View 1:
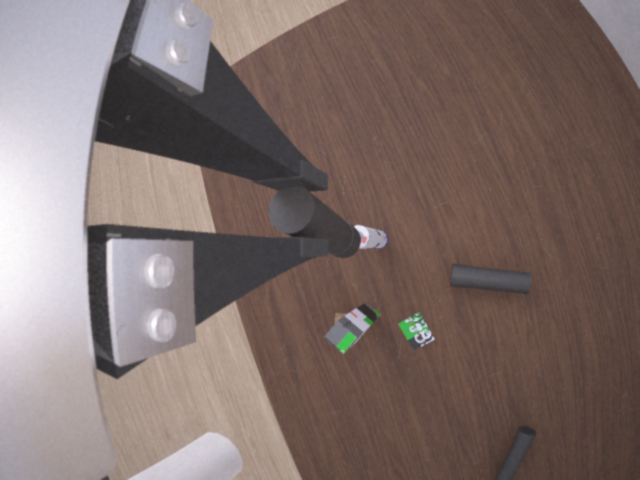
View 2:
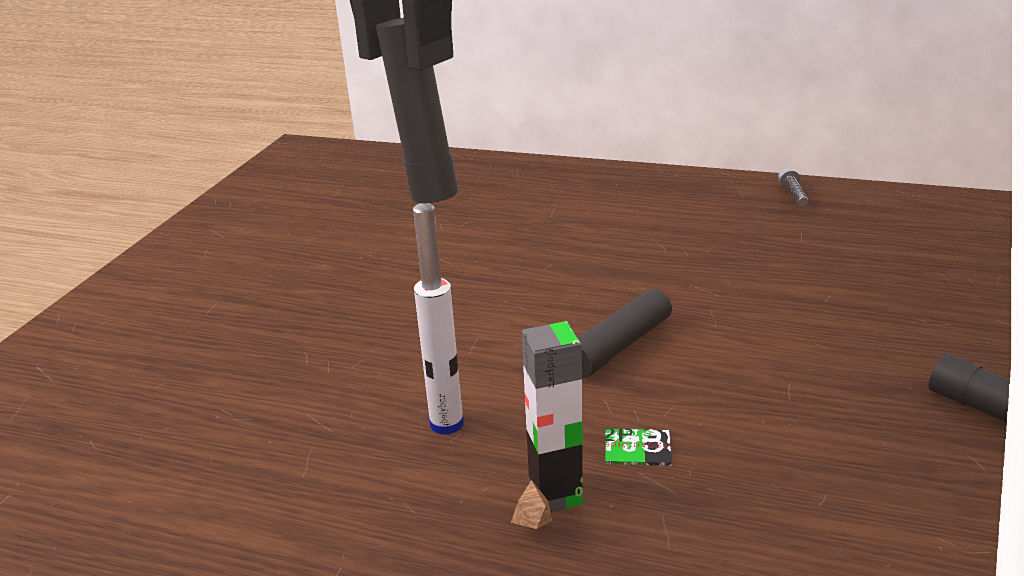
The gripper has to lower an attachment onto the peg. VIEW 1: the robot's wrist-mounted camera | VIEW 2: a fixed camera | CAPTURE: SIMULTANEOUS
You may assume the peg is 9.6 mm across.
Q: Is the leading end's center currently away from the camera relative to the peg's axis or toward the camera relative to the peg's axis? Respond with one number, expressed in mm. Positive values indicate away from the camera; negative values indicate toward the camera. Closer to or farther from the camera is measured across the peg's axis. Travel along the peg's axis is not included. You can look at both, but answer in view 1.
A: -4

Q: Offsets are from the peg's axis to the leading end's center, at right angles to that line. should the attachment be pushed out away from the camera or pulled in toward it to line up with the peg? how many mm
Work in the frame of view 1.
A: pushed out away from the camera, 4 mm

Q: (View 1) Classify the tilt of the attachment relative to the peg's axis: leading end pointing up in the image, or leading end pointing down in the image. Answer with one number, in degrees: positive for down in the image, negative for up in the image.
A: 9
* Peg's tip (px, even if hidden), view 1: (340, 234)
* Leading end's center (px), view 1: (344, 241)
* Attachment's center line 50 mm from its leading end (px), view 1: (314, 223)
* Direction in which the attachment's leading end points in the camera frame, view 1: [0.35, 0.17, 0.92]
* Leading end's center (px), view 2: (435, 194)
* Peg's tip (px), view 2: (423, 206)
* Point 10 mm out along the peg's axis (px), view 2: (421, 186)
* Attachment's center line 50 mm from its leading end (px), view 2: (412, 84)
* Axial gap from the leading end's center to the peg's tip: 5 mm
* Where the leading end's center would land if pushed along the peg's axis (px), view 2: (436, 205)
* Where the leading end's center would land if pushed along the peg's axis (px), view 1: (346, 241)
